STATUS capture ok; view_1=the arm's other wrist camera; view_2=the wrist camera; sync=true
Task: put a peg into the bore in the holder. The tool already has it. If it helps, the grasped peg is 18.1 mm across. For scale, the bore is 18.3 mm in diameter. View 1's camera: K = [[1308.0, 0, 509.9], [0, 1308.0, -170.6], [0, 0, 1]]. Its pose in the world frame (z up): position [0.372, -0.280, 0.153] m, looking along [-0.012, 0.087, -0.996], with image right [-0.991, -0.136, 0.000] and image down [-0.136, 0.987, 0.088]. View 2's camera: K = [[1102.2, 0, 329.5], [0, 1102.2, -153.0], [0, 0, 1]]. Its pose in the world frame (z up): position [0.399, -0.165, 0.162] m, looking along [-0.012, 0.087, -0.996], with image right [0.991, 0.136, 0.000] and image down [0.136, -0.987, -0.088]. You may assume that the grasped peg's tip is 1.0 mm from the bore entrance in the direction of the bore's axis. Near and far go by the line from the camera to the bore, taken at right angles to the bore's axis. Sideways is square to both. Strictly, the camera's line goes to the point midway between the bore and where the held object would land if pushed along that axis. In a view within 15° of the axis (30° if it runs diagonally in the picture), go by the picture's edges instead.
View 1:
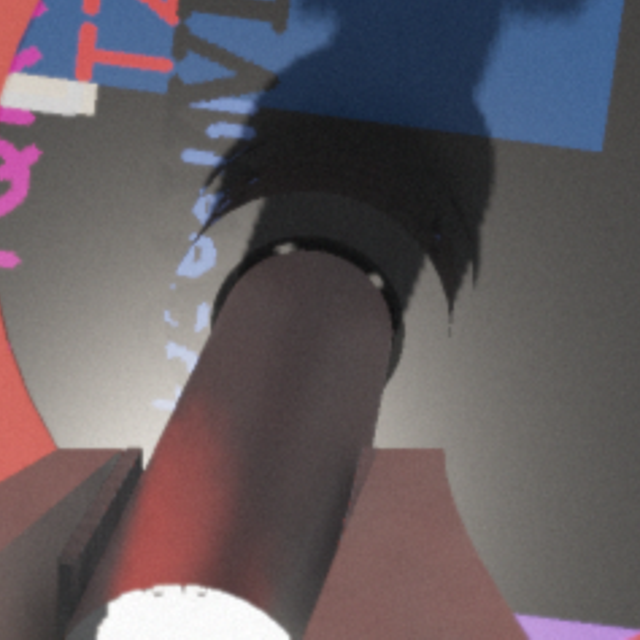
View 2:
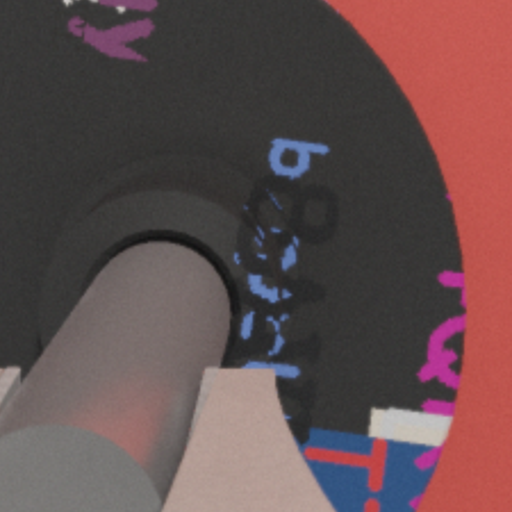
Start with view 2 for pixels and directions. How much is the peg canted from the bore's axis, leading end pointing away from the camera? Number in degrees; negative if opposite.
0
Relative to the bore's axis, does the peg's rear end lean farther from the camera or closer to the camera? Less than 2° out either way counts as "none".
none
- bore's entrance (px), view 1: [307, 330]
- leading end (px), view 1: [305, 334]
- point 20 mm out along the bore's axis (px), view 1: [273, 434]
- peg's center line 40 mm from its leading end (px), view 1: [221, 589]
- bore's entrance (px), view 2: [158, 313]
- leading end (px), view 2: [157, 316]
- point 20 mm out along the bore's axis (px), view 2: [129, 376]
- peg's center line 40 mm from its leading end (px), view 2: [86, 470]
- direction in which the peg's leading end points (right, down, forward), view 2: [0.00, 0.09, 1.00]
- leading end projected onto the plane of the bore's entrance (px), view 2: [158, 314]
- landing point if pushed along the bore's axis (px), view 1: [307, 329]
